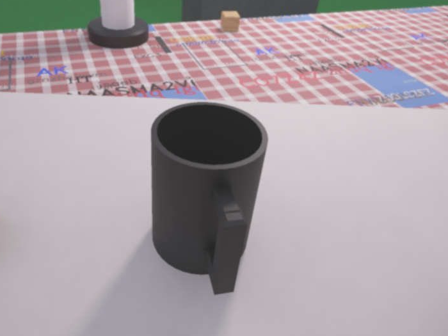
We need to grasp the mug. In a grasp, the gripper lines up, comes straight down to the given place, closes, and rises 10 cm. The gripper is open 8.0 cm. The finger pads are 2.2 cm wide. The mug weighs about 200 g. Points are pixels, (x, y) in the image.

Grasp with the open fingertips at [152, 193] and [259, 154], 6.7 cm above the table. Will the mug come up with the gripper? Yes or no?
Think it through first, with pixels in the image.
Way in: clear.
The fingers overlap it by 2.6 cm from their tips.
Width at the pads: 6.8 cm
Once gripped, the pads press on it head-on.
Weight: about 200 g
Center of mass: [205, 200], 0.1 cm horizontally from the middle of where it's gripped
The pads can hold that.
Answer: Yes
